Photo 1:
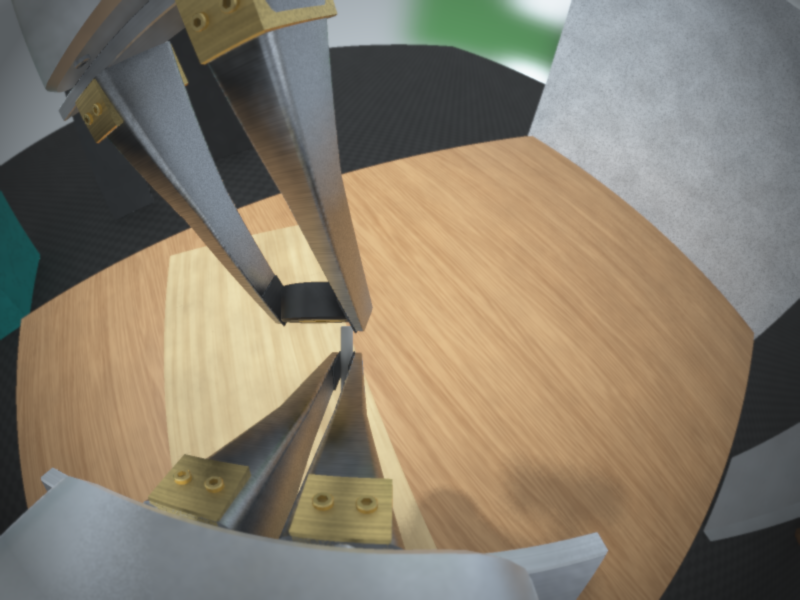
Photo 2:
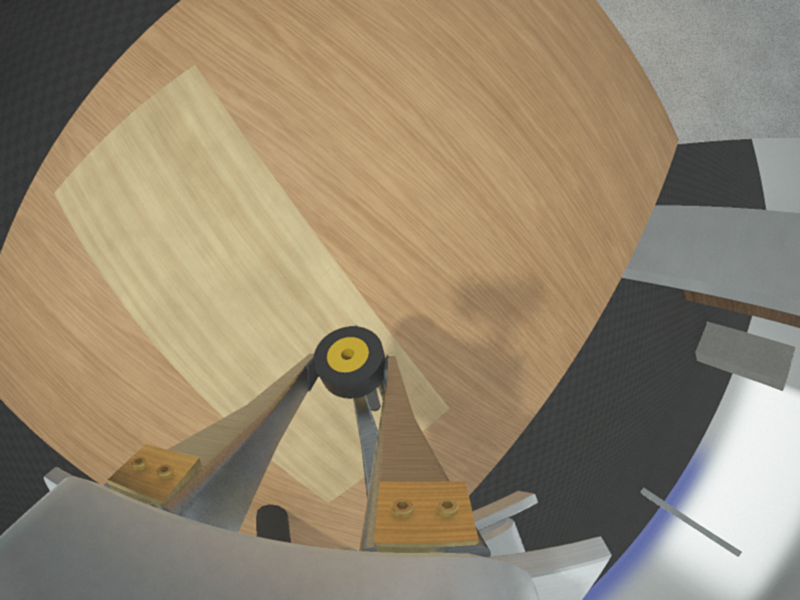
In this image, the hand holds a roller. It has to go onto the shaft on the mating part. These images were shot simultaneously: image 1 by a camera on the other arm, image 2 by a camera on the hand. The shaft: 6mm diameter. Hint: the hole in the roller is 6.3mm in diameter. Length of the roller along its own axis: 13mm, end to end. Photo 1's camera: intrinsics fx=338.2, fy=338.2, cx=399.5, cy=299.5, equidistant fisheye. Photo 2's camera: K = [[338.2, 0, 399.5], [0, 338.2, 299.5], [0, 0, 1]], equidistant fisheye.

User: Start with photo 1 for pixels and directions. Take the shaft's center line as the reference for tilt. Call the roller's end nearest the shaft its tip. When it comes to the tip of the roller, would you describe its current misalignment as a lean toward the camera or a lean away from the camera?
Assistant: Toward

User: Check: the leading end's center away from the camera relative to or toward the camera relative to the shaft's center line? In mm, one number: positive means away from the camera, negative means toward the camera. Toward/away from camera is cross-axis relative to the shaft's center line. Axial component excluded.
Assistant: -24.7

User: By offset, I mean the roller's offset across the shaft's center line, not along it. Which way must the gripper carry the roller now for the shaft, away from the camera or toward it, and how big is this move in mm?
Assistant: Away from the camera, 24.7 mm.

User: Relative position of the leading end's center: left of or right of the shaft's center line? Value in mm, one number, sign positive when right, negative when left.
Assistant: -10.9

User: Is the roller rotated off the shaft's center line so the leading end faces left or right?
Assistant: Right

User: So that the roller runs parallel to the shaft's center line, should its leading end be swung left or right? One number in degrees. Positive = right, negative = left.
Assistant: -1.9
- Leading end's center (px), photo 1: [322, 321]
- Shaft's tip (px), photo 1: [346, 326]
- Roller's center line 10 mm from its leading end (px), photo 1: [321, 296]
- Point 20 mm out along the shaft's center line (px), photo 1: [347, 284]
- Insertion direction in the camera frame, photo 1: [-0.01, 1.00, -0.06]
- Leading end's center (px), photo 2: [353, 369]
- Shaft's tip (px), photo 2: [353, 328]
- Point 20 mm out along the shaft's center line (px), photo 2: [347, 304]
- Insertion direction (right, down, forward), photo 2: [0.05, 0.65, 0.75]
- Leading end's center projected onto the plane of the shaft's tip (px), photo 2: [354, 371]
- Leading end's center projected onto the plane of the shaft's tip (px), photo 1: [321, 327]
